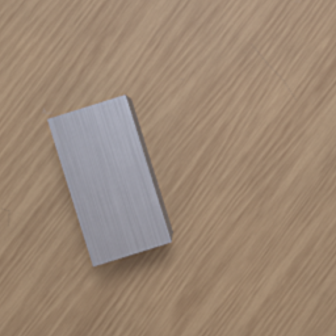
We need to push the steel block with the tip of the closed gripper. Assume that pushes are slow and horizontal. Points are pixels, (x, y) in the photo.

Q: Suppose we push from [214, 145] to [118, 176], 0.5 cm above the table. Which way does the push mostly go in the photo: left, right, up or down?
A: left

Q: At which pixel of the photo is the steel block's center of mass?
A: [113, 178]

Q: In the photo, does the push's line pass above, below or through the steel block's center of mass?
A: Through it

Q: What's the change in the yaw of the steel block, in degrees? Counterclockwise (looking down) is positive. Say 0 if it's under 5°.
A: 0
